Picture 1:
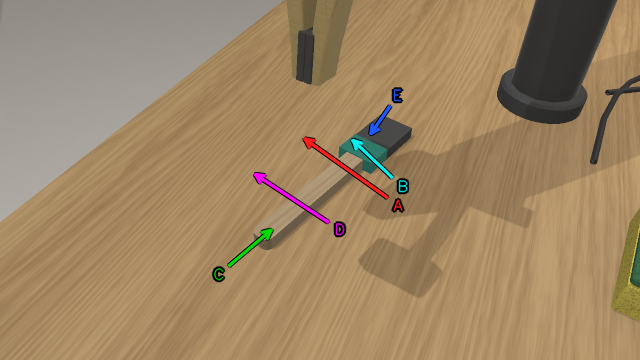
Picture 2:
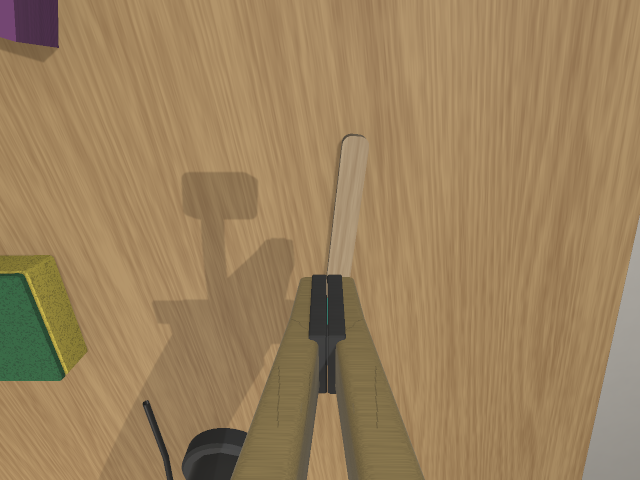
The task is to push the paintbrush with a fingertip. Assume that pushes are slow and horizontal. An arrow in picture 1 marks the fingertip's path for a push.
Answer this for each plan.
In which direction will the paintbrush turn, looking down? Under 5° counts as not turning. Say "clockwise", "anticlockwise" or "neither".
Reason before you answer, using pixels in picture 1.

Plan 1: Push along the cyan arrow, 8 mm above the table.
Center of mass: (347, 166)
Path: (391, 177) to (353, 140)
Looking along the push, its line passes 25 mm right of the center of mass.
Pushing on the right turns it counterclockwise.
Answer: anticlockwise
